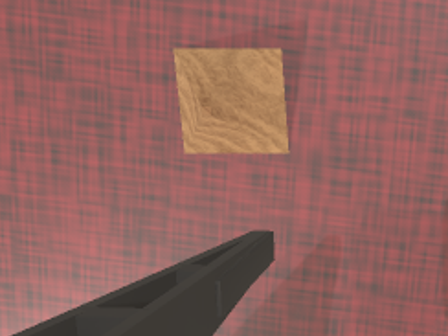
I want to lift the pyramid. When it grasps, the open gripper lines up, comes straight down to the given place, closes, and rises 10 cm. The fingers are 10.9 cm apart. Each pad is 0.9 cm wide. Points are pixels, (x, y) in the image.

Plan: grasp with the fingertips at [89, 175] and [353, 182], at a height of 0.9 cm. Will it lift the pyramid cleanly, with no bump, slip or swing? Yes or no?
No
